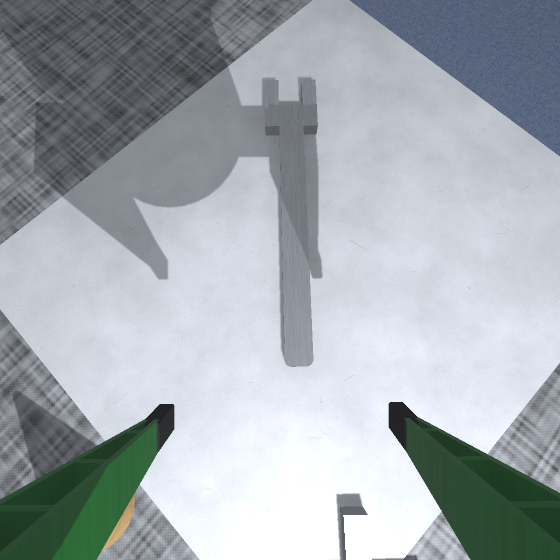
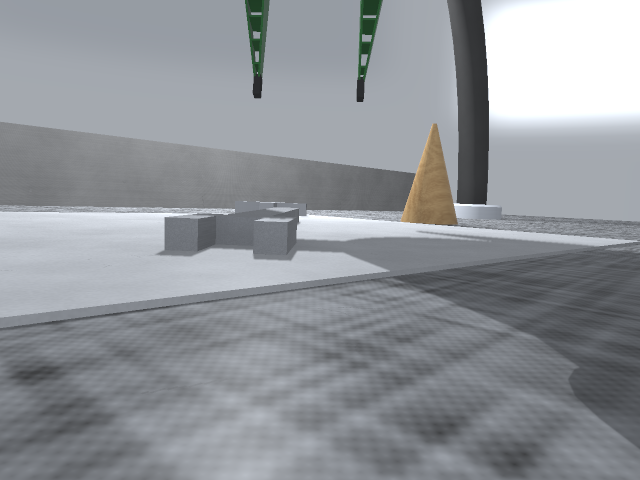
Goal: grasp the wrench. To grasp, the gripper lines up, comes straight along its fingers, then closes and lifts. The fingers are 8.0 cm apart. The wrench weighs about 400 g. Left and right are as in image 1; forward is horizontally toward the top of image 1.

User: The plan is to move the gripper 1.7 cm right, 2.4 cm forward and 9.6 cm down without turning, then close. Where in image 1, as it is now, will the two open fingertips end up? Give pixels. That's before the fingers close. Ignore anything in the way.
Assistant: [245, 359] and [367, 358]

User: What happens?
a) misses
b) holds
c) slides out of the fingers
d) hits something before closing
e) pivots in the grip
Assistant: e
